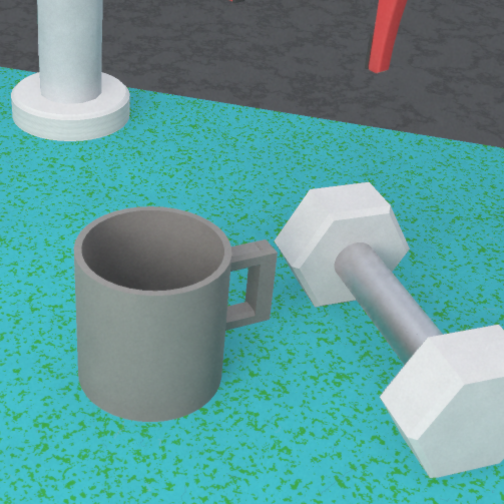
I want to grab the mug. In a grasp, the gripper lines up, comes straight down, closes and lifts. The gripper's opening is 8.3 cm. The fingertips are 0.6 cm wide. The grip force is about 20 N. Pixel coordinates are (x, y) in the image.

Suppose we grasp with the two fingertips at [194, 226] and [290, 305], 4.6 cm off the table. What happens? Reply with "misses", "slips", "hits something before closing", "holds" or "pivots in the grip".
holds
